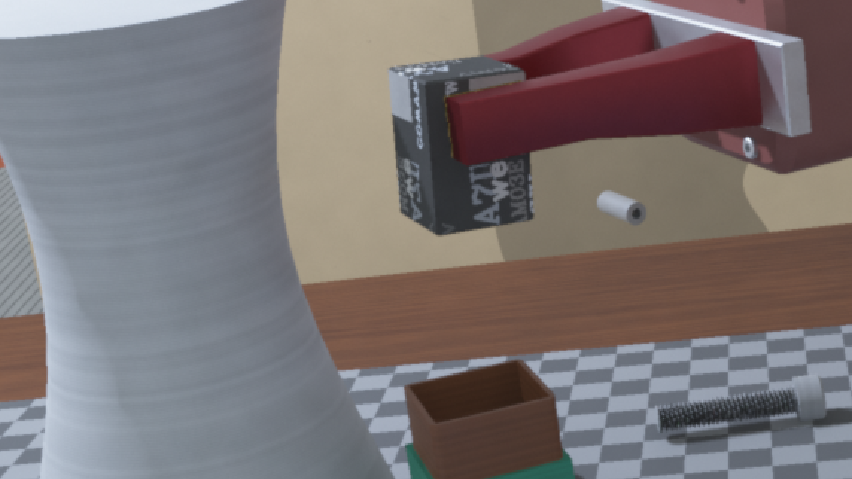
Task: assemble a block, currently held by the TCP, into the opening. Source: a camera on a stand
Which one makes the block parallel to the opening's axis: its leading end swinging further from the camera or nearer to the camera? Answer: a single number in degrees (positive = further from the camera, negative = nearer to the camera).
1
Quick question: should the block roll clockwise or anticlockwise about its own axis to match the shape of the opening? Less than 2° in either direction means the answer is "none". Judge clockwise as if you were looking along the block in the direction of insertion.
Clockwise
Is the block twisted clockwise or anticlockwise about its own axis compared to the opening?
Anticlockwise
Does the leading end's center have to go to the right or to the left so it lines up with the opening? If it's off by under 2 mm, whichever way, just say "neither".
Left
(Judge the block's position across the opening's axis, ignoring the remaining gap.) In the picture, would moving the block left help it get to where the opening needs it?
Yes
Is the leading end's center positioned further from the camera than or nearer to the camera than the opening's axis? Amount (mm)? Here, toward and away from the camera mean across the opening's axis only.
0.8 mm nearer
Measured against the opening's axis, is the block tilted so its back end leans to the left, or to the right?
Right
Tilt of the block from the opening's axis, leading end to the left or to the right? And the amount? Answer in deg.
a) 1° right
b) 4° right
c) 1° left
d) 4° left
d
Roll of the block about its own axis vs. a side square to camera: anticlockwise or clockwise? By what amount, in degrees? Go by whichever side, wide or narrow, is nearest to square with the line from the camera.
21° anticlockwise
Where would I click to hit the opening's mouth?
[478, 391]
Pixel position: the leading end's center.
[466, 217]
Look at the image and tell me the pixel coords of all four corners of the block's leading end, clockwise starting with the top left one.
[403, 215], [493, 200], [530, 220], [438, 236]
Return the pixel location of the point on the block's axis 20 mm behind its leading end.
[460, 131]
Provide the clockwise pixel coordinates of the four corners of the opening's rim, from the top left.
[408, 386], [517, 360], [550, 396], [435, 423]
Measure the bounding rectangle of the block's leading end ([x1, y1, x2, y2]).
[403, 200, 530, 236]
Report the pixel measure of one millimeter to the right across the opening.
4.3
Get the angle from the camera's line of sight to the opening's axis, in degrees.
69
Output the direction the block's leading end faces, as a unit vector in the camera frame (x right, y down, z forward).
[0.04, 0.96, 0.27]
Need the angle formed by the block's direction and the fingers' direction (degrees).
86
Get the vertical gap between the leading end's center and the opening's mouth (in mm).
42.5
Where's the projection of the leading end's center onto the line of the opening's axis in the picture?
[452, 218]
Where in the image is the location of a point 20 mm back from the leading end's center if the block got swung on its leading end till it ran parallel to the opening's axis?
[454, 133]
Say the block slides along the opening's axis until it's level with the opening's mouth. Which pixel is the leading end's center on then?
[492, 390]
